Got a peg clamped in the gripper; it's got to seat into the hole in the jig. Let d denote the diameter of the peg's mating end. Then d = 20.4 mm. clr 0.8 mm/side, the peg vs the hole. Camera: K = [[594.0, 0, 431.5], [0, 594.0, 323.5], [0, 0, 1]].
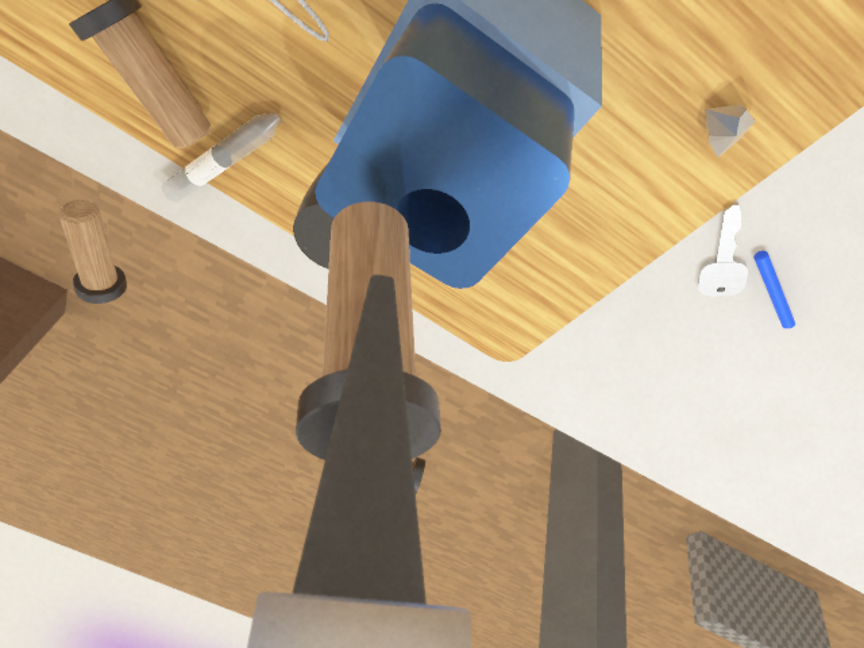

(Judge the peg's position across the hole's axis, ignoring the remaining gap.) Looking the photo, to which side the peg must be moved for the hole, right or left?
Right
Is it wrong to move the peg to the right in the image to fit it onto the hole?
No
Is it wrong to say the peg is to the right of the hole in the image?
Yes
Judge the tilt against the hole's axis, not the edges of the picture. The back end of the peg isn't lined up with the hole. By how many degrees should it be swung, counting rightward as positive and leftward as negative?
-16°
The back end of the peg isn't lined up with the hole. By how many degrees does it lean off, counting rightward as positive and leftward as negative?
+16°
